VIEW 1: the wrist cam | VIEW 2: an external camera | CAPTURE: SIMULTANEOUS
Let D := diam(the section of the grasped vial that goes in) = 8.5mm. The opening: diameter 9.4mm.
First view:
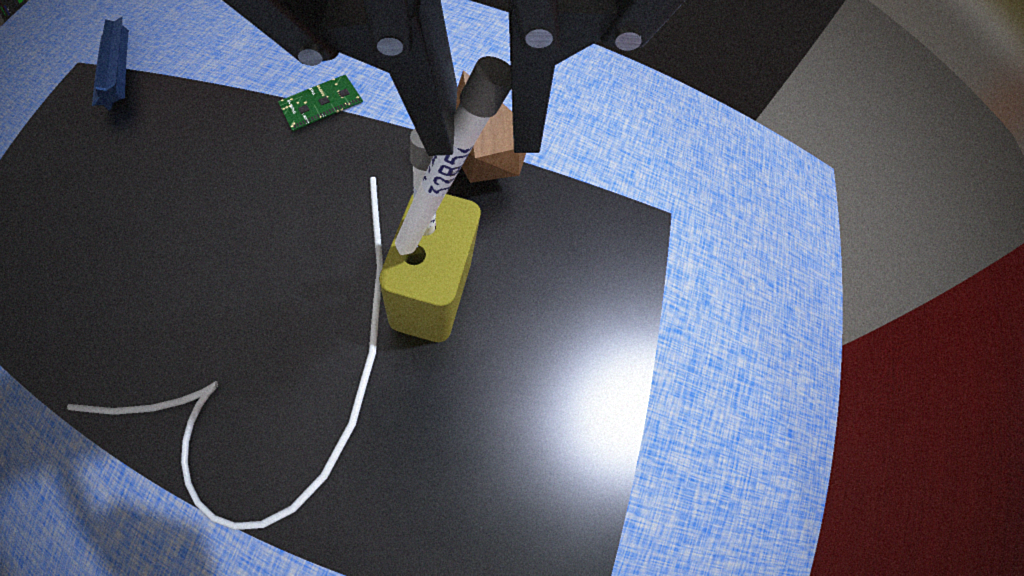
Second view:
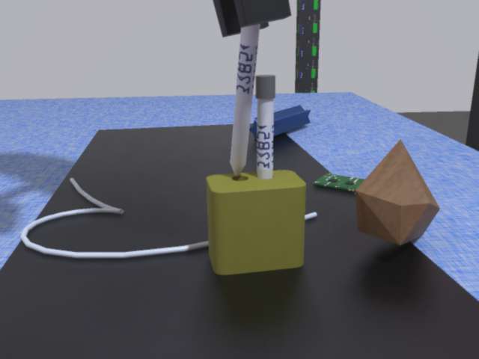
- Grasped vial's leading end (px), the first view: (401, 252)
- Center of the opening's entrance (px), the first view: (414, 254)
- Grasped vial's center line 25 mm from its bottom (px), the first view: (416, 221)
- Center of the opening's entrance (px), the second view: (239, 178)
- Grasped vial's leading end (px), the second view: (236, 175)
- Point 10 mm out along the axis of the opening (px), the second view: (239, 160)
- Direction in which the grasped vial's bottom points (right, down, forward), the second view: [-0.07, 0.84, 0.53]
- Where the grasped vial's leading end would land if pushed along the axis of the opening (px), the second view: (236, 175)
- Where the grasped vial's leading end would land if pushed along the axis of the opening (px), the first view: (401, 253)
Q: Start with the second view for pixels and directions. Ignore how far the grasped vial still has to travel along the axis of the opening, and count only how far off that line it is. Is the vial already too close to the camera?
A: No
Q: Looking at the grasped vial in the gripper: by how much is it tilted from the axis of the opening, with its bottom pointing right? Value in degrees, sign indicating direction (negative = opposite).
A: -5.3
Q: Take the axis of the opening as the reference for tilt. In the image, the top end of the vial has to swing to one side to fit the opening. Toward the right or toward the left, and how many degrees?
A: Toward the left, 5.3°
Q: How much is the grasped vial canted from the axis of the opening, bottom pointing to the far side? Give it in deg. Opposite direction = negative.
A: 13.8
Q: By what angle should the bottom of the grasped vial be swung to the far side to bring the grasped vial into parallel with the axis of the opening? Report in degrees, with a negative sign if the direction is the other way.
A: -13.8
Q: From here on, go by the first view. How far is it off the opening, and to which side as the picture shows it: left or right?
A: 4.8 mm to the left
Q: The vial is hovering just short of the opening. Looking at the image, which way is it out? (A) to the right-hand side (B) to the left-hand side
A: B
